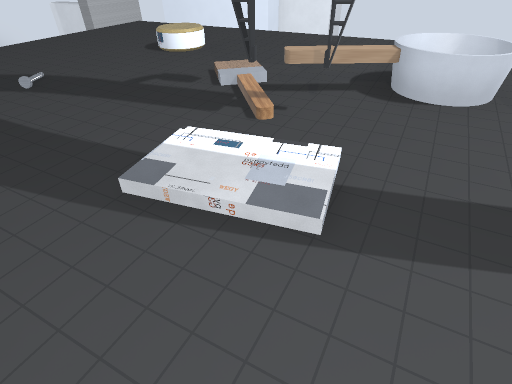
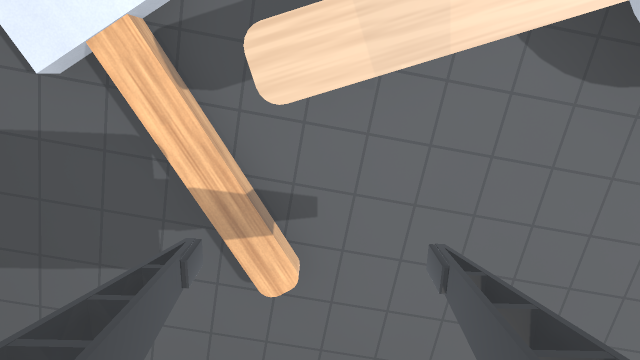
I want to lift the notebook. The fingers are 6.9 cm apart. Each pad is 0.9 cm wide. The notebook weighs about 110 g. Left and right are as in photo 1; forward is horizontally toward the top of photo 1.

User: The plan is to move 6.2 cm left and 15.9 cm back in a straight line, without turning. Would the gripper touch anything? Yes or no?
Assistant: No
